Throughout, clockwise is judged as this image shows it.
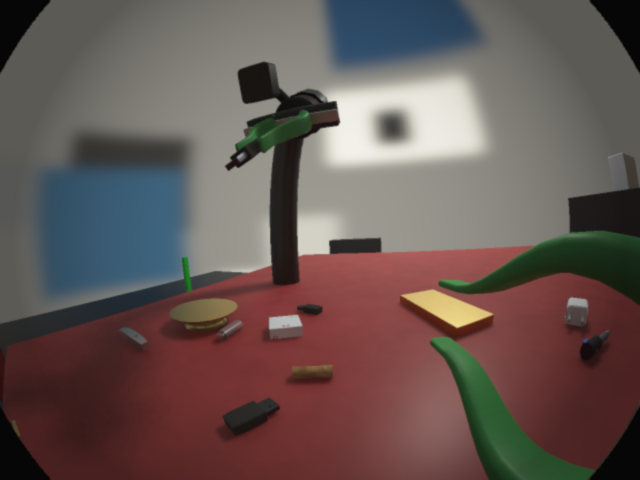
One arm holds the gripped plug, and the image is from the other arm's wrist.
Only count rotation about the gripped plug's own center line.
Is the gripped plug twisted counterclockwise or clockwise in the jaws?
counterclockwise
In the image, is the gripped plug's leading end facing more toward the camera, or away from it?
toward
